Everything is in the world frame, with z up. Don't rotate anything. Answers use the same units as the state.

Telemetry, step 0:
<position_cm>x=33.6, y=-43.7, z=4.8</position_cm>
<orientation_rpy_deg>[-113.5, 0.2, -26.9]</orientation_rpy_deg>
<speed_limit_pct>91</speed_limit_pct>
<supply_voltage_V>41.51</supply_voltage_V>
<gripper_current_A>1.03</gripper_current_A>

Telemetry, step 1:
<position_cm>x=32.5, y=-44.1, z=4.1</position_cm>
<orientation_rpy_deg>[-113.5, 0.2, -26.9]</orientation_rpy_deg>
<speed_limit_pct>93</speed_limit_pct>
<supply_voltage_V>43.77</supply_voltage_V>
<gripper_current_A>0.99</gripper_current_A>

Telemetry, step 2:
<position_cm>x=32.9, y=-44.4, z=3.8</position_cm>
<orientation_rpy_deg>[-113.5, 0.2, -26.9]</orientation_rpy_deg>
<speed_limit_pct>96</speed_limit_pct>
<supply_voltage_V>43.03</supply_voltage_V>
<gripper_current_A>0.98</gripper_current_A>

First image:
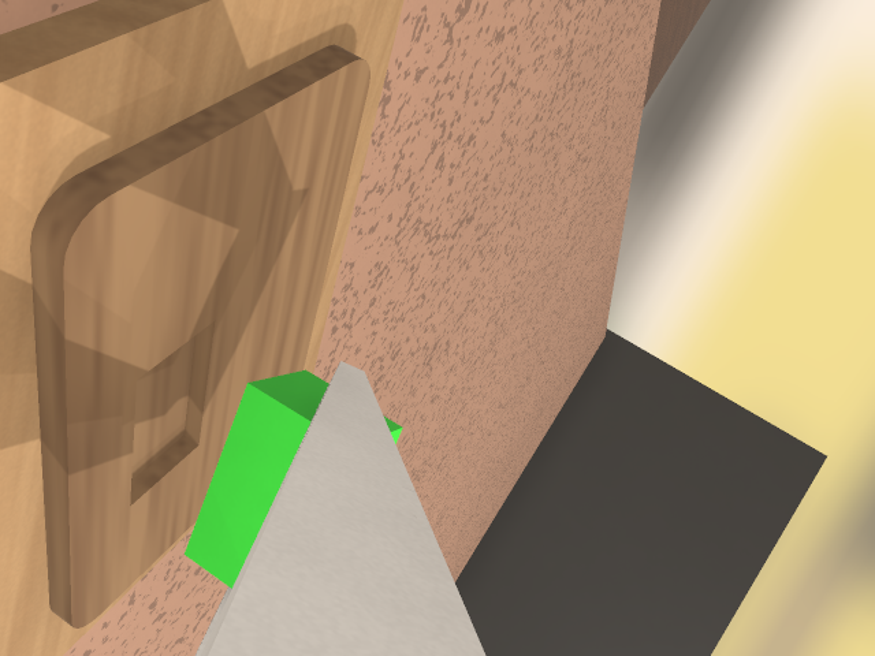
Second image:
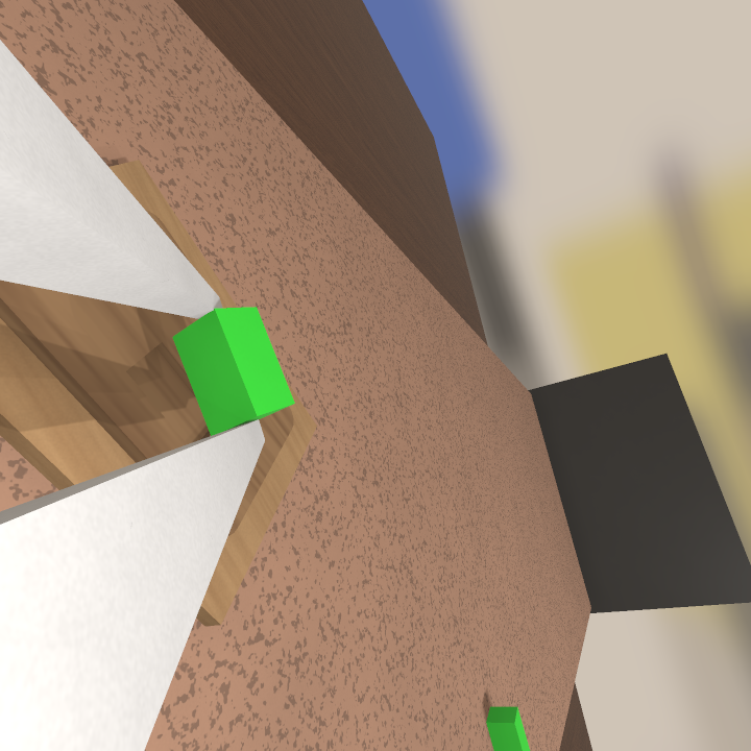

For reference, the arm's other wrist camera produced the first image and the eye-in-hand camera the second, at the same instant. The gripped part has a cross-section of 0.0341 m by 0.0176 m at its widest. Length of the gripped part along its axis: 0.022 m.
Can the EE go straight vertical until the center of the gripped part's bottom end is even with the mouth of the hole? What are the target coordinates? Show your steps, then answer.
Now at x=32.9, y=-44.4, z=3.8
Move by x=0.0, y=0.0, z=-1.6
x: 32.9 + 0.0 = 32.9
y: -44.4 + 0.0 = -44.4
z: 3.8 - 1.6 = 2.2
So: x=32.9, y=-44.4, z=2.2
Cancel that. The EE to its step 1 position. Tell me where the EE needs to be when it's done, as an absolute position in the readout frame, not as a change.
x=32.5, y=-44.1, z=4.1
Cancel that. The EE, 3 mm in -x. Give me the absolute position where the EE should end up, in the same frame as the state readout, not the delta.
x=32.6, y=-44.4, z=3.8
